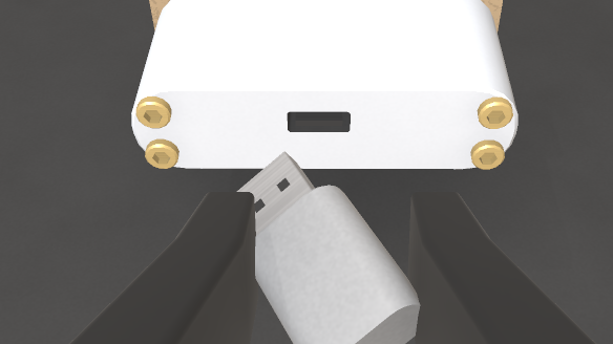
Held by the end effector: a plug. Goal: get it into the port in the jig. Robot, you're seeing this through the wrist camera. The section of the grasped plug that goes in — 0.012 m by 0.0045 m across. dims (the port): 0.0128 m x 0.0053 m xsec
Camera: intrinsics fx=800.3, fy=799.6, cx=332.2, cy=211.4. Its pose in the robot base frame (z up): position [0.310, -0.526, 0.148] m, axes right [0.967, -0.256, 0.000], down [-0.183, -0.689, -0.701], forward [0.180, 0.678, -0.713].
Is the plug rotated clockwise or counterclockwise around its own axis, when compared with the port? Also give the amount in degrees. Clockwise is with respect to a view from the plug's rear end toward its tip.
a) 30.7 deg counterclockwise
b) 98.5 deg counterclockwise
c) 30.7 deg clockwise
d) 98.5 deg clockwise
a
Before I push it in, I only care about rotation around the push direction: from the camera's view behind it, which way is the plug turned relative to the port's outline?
Counterclockwise
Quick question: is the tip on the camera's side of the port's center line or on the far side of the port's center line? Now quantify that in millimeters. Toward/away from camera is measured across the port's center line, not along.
Camera's side, 10.2 mm
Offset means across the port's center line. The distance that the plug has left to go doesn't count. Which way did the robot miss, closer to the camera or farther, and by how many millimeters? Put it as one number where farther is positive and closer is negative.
-10.2 mm
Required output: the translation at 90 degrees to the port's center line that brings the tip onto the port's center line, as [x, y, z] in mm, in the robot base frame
[8.4, -2.3, -10.9]
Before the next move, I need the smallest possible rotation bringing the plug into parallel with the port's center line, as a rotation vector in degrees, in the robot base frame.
[-2, 0, -28]
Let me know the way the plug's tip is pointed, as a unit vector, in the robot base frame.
[-0.22, 0.97, 0.03]
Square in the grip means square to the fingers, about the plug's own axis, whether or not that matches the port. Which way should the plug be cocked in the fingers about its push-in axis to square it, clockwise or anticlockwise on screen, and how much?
clockwise, 30.2°
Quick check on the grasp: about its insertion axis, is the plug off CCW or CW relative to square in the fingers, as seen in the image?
CCW
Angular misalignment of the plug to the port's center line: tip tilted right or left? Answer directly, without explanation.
Left
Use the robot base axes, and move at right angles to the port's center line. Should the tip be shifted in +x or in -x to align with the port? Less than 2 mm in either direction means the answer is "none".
+x
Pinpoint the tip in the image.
(263, 179)
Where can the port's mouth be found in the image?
(318, 122)
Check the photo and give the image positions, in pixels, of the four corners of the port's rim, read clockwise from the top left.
(286, 111), (350, 111), (350, 132), (287, 132)
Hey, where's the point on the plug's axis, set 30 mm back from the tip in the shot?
(348, 308)
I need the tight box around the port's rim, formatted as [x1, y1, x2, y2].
[286, 111, 350, 132]
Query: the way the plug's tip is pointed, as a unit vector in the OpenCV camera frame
[-0.47, -0.65, 0.60]
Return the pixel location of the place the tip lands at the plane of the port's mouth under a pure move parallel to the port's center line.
(273, 77)
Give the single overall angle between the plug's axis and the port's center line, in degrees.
27.9 deg
